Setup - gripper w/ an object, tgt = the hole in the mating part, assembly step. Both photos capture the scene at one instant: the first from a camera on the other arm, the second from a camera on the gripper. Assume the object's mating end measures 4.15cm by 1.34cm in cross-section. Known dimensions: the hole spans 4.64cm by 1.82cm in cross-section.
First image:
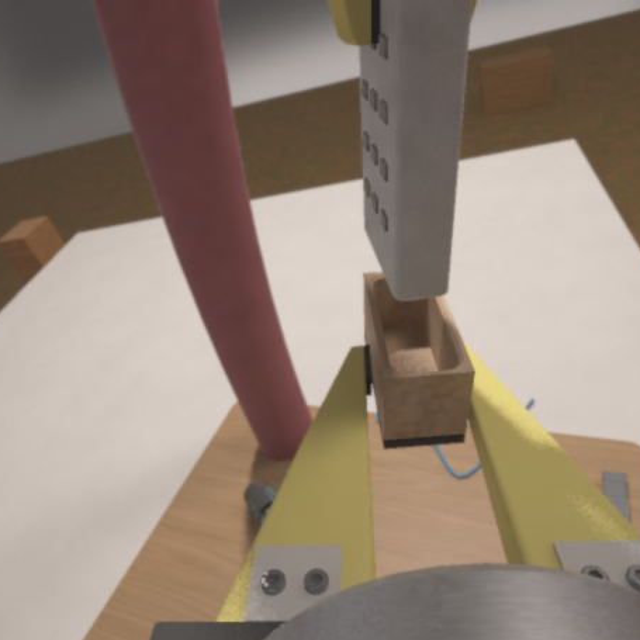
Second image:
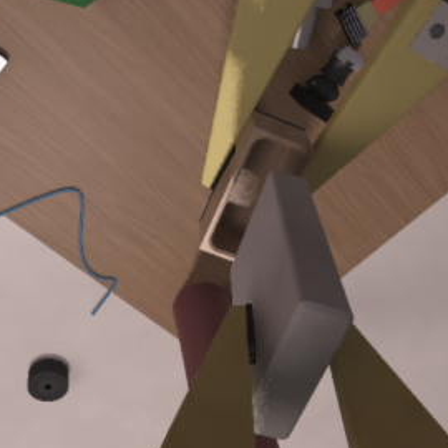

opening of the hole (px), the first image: (412, 315)
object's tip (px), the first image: (401, 260)
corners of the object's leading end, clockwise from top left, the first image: (367, 231), (404, 226), (443, 296), (398, 301)
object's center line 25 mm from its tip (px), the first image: (403, 168)
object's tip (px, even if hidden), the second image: (266, 227)
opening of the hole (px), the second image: (254, 202)
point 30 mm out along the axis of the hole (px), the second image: (260, 237)
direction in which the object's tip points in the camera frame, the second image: [0.05, -0.54, 0.84]
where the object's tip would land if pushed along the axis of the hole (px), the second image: (262, 205)
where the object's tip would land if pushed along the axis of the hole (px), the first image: (399, 316)
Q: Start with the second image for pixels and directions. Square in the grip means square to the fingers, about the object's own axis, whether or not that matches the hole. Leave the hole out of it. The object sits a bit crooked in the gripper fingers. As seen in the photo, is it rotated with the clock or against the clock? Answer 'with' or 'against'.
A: with
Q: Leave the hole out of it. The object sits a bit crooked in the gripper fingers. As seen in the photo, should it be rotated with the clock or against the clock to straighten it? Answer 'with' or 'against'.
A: against
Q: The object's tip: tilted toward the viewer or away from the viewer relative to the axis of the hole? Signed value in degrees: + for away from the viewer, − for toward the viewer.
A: -1
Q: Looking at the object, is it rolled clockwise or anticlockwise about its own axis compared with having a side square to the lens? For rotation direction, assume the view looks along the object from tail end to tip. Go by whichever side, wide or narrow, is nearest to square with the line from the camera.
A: clockwise
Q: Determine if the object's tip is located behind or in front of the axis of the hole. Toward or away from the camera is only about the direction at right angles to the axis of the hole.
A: behind
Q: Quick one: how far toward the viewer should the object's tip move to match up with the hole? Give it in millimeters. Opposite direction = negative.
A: +2.1
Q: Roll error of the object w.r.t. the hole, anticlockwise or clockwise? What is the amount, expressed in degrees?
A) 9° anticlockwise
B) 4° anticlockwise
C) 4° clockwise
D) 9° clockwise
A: B
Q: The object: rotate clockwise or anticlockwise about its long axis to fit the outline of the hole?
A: clockwise
